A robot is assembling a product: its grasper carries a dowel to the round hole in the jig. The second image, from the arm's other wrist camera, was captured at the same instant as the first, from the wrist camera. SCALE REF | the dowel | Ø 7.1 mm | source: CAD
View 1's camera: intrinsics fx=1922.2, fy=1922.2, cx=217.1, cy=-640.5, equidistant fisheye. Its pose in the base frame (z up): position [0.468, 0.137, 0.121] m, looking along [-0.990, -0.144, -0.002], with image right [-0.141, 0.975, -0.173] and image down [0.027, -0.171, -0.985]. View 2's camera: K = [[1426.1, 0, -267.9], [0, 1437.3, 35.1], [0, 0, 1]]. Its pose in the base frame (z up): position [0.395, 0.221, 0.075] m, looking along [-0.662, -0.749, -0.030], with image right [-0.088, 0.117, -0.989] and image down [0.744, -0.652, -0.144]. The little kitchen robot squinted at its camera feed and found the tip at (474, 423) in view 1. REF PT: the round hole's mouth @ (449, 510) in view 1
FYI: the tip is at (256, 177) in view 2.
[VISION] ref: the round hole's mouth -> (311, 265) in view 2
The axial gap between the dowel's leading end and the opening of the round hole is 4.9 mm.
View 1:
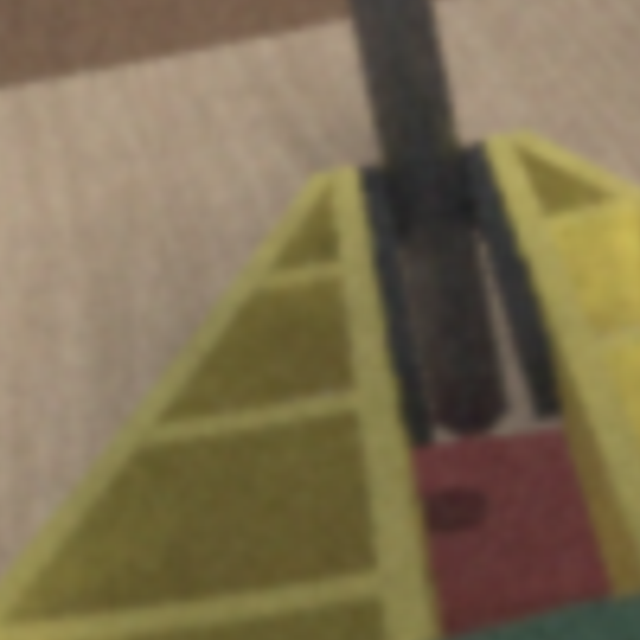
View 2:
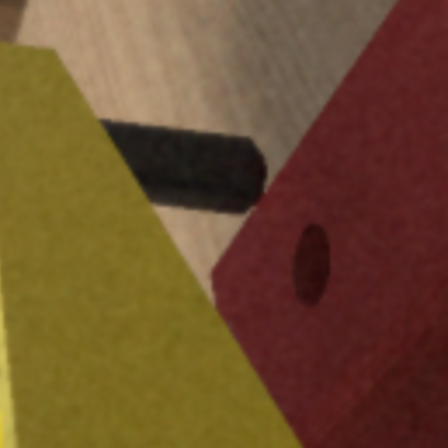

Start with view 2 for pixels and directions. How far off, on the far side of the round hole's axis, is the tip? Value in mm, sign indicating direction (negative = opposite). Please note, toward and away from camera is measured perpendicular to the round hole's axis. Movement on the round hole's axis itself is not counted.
2.0
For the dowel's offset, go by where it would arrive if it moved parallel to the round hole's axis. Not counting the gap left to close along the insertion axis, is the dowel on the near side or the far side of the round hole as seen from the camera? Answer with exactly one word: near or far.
far
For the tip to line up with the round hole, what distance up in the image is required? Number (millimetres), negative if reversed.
-7.0
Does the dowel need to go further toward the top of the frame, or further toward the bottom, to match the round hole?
Further toward the bottom
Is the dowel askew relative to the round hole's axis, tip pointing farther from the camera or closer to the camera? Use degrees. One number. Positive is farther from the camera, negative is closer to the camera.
-1.3
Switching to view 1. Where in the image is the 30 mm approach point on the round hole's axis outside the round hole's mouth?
(401, 227)
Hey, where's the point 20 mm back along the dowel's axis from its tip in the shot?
(437, 240)
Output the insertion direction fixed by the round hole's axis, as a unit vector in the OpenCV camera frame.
[0.17, 0.98, 0.00]
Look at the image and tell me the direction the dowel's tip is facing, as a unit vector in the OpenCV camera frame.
[0.20, 0.98, 0.00]
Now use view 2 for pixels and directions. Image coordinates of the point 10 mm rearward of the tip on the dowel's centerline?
(147, 164)
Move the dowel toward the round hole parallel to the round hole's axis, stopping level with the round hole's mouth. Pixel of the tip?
(309, 185)
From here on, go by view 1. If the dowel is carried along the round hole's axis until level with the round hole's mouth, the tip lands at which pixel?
(480, 466)
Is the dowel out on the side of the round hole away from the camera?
Yes
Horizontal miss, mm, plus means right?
3.4 mm
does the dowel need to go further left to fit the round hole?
yes
